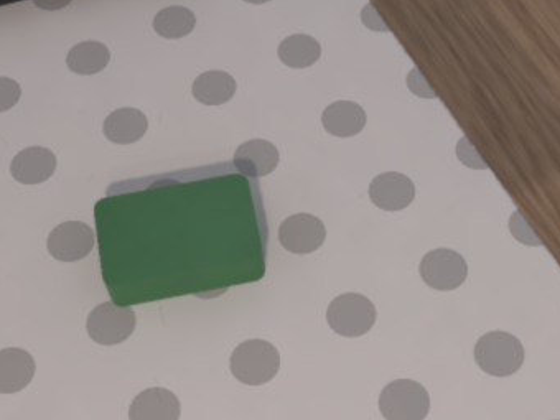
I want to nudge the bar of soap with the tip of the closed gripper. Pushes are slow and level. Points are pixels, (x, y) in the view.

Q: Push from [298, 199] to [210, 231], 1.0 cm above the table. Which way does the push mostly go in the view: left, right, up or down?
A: left

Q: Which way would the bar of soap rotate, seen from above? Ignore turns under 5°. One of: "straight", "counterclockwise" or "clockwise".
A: straight
